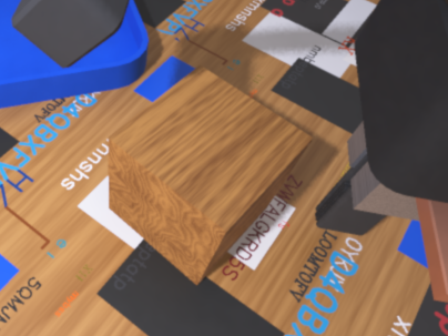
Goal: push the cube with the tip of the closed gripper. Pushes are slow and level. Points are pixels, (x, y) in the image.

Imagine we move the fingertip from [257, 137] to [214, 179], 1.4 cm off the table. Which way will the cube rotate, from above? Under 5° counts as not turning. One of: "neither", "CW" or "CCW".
neither
